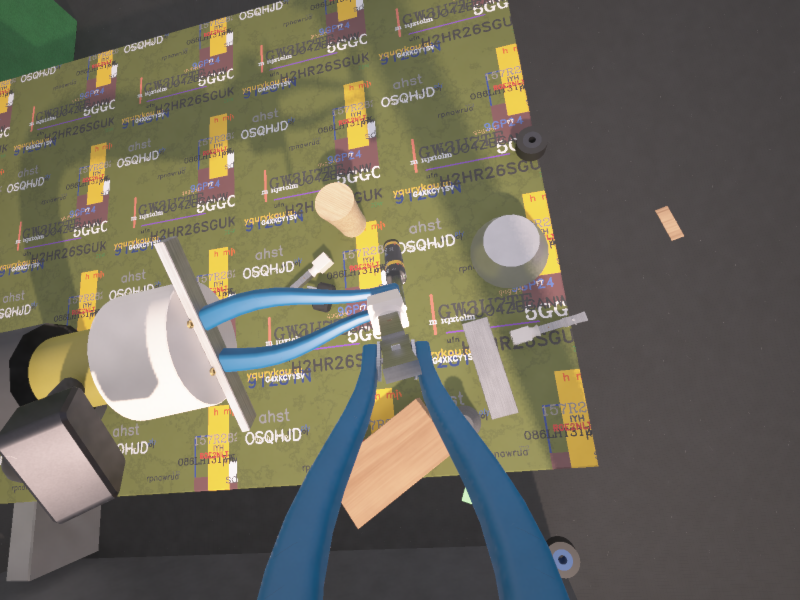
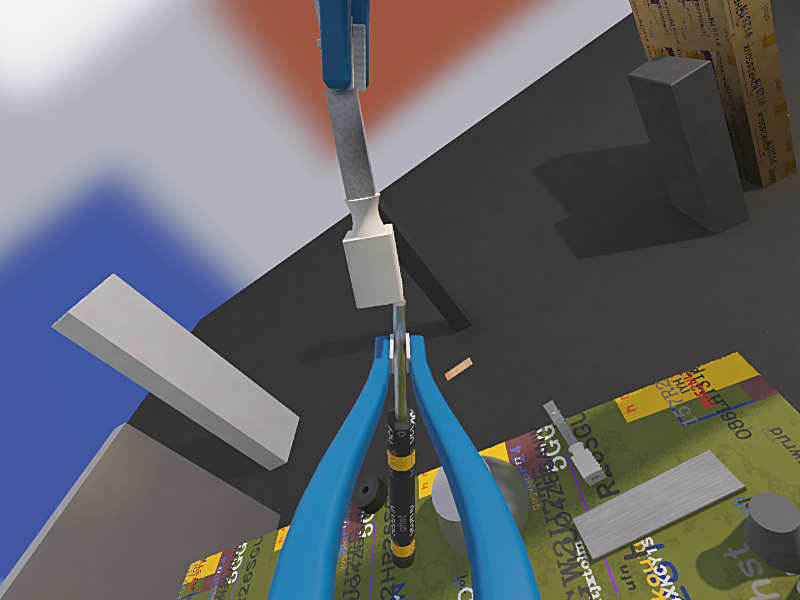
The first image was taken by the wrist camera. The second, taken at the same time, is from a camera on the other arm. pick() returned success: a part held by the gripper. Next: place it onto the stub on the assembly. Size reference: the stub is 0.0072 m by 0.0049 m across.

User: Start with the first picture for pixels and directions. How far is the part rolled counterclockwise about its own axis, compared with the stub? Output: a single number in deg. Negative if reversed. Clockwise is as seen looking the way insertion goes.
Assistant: 1
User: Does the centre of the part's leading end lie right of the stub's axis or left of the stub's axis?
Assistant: left
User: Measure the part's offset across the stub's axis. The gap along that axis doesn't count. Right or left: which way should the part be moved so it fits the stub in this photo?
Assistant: right
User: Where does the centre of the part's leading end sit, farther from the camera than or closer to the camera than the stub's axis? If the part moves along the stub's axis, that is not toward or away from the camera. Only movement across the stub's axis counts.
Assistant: closer
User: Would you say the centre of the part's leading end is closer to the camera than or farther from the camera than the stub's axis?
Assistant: closer
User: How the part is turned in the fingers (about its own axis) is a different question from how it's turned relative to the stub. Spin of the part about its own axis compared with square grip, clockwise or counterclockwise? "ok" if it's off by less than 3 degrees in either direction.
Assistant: counterclockwise
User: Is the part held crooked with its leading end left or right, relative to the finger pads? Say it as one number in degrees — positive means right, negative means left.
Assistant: -4
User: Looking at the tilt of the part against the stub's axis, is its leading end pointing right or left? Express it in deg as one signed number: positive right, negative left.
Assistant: -3
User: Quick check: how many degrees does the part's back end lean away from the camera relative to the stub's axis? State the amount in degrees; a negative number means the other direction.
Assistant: -9
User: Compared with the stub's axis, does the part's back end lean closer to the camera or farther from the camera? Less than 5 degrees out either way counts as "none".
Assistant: closer
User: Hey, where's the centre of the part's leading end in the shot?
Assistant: (385, 305)
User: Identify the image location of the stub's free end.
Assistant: (400, 308)
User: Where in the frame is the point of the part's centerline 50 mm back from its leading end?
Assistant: (392, 331)
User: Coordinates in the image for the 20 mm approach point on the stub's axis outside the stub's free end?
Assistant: (402, 323)
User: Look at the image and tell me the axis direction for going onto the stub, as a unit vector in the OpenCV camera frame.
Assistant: [-0.05, -0.37, 0.93]
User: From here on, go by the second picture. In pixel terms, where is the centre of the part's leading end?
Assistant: (380, 296)
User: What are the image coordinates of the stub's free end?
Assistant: (399, 302)
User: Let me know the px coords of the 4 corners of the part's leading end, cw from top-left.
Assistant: (360, 291), (402, 284), (403, 302), (356, 309)
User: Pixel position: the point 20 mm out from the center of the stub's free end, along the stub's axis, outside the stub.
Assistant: (398, 252)
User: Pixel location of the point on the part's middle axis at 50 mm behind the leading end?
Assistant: (352, 148)
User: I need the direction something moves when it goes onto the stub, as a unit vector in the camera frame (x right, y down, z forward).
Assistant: [0.01, 0.90, 0.43]
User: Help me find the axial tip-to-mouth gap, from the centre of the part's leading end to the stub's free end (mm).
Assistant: 6 mm
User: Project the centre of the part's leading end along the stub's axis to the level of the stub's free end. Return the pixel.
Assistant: (381, 311)
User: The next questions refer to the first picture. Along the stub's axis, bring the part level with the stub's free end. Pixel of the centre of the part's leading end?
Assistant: (385, 301)
